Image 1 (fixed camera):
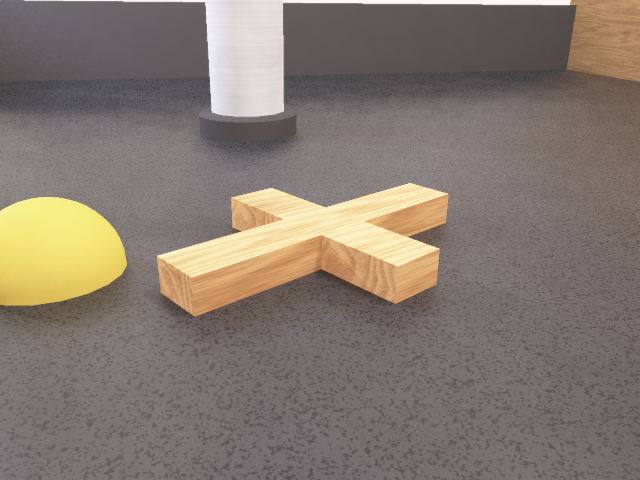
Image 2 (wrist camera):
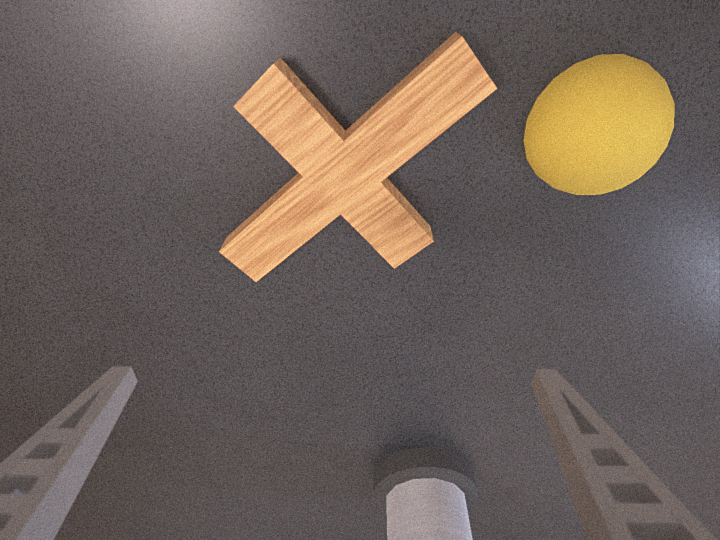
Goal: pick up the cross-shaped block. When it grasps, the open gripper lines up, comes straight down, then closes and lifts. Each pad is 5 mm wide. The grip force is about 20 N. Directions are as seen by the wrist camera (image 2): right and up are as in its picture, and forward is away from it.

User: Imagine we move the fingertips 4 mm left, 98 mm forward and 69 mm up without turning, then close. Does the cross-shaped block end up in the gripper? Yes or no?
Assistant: No

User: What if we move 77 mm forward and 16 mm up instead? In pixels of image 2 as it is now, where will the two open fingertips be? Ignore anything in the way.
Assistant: (226, 294) and (461, 294)

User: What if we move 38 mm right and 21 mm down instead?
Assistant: (283, 458) and (686, 463)

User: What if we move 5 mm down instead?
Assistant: (134, 393) and (533, 396)

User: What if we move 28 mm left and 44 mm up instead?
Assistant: (25, 201) and (421, 200)
